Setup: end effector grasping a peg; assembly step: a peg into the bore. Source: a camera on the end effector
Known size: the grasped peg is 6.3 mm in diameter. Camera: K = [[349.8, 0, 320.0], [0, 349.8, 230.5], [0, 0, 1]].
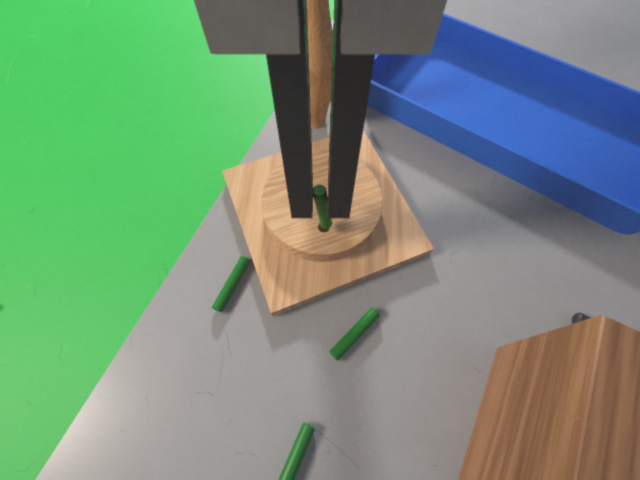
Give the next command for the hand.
Swing the peg's back end 7 degrees right, pivoting on its tip. Move the peg 1 mm left and 2 mm away from the camera. Then push it straight in.
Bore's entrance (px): (324, 227)
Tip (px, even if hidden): (326, 223)
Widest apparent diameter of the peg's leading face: 11 px
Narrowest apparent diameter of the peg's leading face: 9 px
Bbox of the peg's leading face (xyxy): [321, 218, 331, 228]
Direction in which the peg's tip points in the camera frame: [0.11, 0.44, 0.89]
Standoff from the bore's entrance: 7 mm
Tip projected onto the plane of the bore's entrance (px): (326, 229)
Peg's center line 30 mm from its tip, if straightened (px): (327, 191)
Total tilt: 7 degrees
